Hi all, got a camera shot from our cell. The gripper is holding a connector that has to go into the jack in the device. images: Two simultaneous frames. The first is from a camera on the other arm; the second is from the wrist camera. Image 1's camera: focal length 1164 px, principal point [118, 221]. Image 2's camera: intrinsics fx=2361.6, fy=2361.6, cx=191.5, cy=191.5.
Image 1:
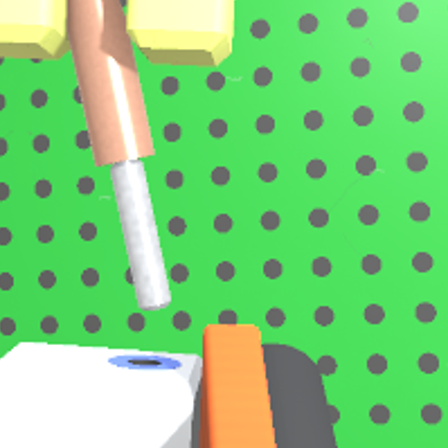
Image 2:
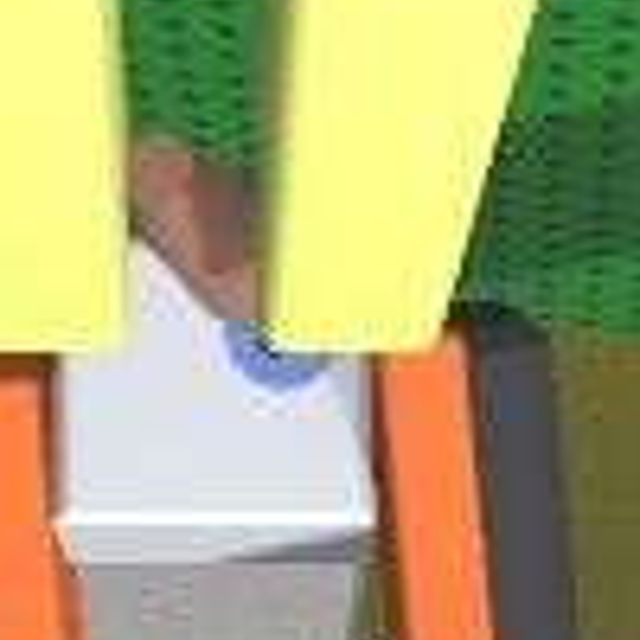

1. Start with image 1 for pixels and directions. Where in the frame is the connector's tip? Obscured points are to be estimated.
[156, 308]

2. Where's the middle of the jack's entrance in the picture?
[144, 362]

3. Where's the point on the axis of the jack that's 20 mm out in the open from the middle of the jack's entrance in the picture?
[153, 199]

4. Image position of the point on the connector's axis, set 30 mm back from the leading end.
[104, 61]

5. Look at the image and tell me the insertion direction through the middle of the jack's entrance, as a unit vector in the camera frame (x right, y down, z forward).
[-0.05, 1.00, 0.08]

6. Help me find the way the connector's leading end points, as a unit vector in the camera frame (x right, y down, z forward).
[0.20, 0.98, 0.04]

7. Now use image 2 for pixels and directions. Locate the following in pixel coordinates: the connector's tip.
[302, 341]

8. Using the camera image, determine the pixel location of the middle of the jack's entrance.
[282, 333]

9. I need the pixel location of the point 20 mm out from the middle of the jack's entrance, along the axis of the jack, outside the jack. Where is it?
[292, 262]

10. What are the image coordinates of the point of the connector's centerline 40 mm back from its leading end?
[161, 177]

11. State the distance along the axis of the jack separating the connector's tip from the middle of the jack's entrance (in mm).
7.2 mm

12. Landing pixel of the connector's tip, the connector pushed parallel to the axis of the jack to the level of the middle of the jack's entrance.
[298, 364]

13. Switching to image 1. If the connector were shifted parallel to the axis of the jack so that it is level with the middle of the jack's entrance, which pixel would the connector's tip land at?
[152, 367]

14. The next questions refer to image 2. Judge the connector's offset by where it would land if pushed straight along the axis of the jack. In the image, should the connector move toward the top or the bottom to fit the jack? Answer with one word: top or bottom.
top

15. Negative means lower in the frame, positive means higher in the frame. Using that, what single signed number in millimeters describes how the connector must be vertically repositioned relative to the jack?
+2.5 mm

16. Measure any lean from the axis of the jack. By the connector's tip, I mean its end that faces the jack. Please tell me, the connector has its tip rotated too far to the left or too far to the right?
Too far to the right.

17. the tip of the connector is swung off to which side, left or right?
right

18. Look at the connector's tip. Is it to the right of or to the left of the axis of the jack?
right

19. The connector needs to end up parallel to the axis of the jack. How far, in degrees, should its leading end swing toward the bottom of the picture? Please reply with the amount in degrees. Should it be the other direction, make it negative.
-1

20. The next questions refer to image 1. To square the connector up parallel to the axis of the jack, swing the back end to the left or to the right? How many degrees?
right, 15°

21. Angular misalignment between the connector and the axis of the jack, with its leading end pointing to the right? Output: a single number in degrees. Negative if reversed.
15
